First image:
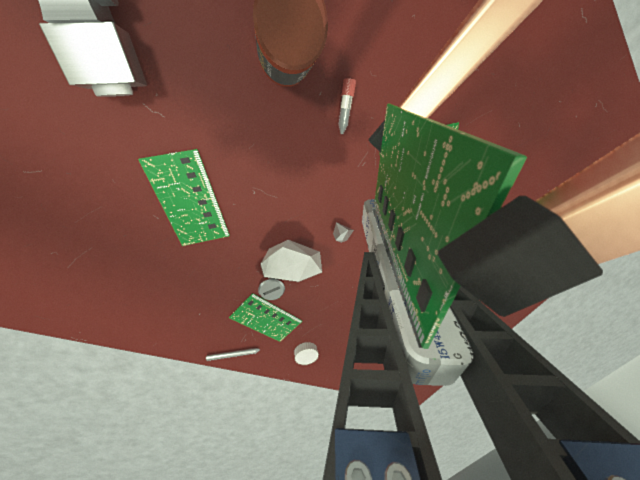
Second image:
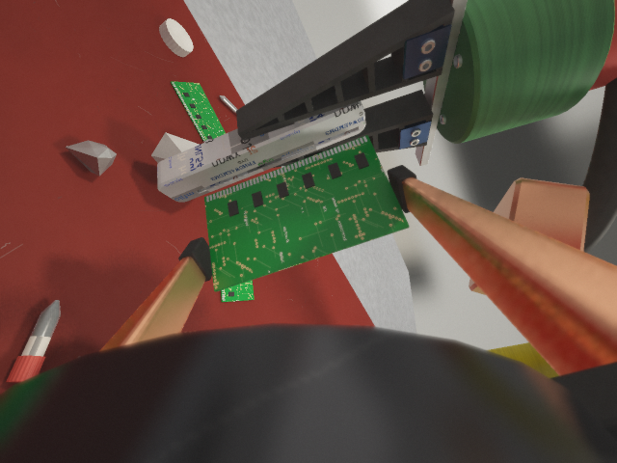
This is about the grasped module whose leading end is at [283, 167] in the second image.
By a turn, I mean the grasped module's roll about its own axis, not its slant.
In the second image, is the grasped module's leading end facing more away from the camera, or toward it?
Away
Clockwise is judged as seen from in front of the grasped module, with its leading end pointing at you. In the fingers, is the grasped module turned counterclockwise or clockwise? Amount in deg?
0 deg
